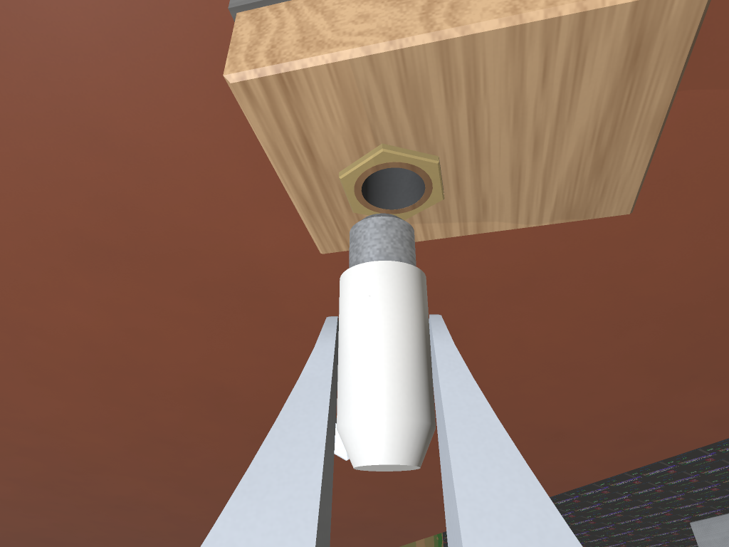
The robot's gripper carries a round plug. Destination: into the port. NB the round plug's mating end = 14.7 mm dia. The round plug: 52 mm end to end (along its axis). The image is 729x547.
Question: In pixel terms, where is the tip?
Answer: (381, 225)

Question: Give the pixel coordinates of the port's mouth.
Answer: (393, 189)

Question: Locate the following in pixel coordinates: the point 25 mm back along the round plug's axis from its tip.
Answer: (383, 328)

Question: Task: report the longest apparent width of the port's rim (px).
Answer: 64

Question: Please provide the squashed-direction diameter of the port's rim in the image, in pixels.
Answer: 42

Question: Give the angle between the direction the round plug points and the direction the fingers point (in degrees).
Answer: 22

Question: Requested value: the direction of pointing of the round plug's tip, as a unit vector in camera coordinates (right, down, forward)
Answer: [0.00, -0.89, 0.45]

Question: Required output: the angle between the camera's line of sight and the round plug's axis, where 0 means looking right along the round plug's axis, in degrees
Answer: 58

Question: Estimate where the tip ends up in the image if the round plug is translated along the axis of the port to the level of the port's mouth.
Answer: (380, 193)

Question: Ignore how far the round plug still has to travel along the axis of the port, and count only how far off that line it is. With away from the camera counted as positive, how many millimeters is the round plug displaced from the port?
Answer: 1.0 mm

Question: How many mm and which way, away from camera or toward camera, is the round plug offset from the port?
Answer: 1.0 mm away from the camera.

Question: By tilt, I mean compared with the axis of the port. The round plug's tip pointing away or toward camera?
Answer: toward

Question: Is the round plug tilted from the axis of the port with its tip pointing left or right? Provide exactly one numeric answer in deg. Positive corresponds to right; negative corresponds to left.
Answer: 0

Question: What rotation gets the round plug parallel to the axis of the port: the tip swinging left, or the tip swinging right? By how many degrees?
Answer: 0 degrees
